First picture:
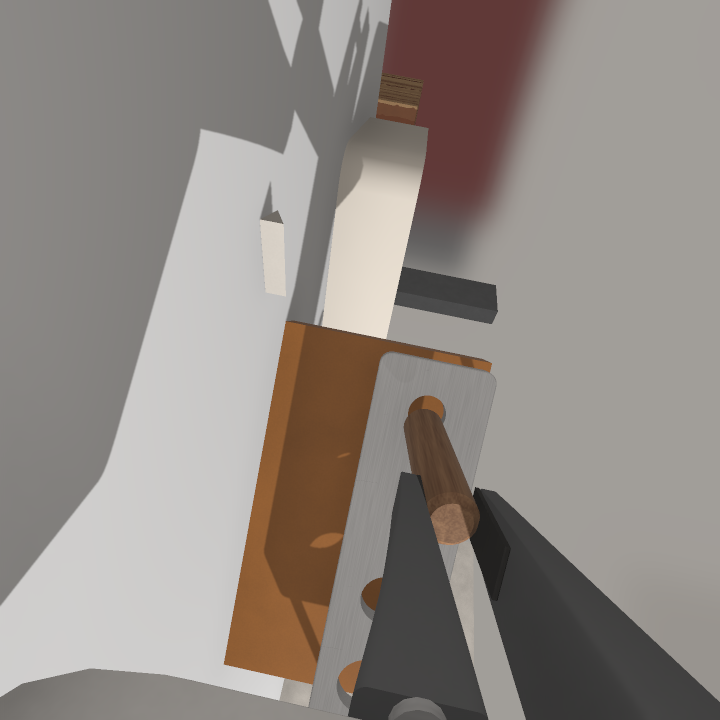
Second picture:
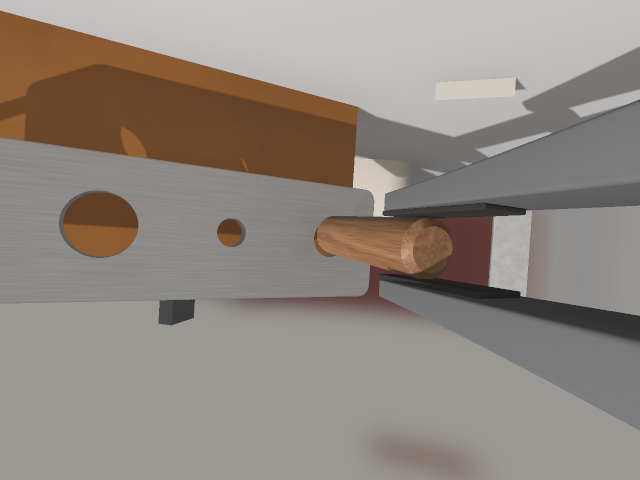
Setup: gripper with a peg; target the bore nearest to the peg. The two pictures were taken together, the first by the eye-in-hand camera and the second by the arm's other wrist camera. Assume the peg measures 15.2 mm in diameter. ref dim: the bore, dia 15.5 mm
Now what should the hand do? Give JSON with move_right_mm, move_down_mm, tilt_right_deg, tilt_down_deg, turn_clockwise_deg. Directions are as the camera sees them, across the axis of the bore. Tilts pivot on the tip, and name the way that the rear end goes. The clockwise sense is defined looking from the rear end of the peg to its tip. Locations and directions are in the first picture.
{"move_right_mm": 2.5, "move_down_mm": -2.7, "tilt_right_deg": -1, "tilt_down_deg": -8, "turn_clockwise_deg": 0}
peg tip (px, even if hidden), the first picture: (422, 425)
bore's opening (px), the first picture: (426, 414)
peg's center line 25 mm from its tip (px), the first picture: (430, 453)
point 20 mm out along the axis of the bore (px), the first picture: (432, 426)
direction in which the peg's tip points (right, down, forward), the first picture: [0.03, -0.23, 0.97]
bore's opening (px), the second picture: (330, 239)
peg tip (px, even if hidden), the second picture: (332, 234)
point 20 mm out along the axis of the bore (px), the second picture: (355, 240)
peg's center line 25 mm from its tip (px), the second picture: (359, 238)
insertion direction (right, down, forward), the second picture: [-0.46, -0.04, 0.88]
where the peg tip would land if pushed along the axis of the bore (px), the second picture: (323, 234)
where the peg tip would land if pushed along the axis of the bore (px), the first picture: (420, 420)
